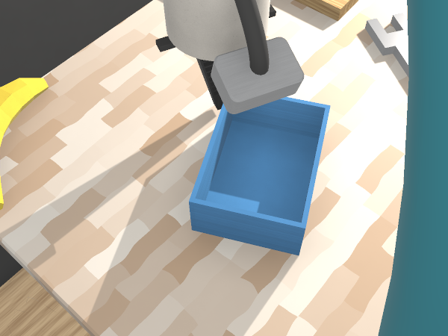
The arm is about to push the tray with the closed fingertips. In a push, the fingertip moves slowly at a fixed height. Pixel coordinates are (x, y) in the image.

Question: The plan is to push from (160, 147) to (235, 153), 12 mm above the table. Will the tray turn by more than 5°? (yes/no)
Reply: yes
